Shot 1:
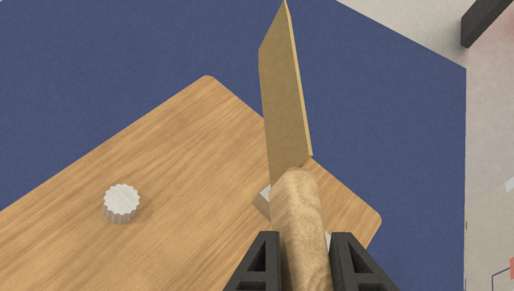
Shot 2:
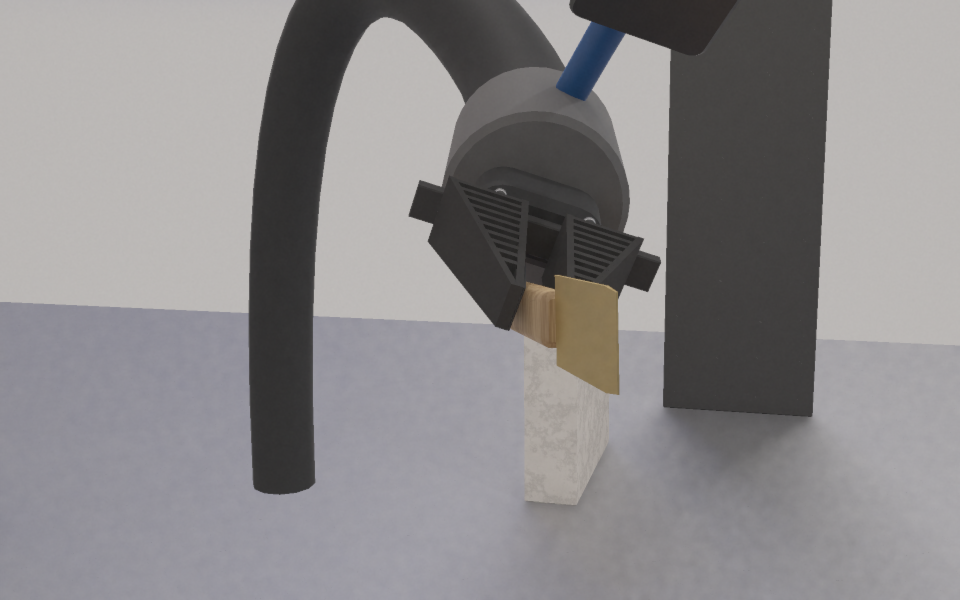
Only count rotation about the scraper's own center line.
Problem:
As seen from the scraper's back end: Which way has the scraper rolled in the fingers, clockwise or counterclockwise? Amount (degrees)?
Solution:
Clockwise, 19°
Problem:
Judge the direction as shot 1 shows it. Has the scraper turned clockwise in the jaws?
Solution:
Yes
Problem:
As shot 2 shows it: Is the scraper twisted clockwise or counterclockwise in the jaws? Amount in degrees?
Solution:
Counterclockwise, 19°
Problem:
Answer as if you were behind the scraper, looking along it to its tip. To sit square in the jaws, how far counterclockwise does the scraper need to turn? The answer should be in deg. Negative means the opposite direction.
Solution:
19
